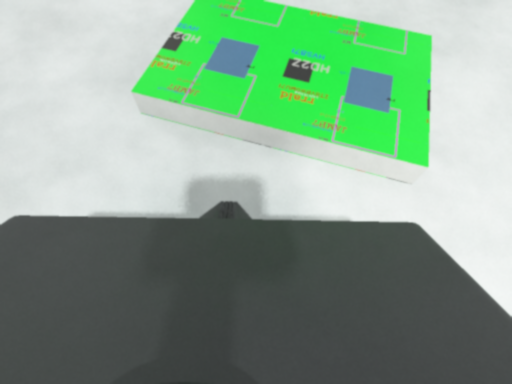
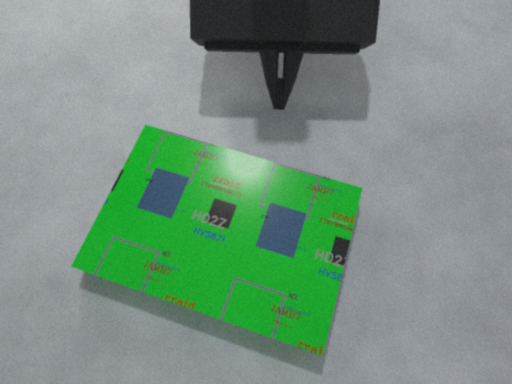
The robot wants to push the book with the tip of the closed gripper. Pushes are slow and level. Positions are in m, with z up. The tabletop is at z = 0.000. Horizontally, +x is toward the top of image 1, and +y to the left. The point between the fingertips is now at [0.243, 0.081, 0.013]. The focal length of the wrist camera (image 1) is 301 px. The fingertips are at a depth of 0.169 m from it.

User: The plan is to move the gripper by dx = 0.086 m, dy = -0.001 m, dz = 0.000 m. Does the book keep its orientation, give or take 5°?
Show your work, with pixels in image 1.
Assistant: The push goes from [229, 205] to [235, 95].
In image 1, it goes mostly up.
The center of mass is at [293, 72].
The push's line passes left of the center of mass.
Pushing up, left of the center of mass, turns it clockwise.
Answer: No
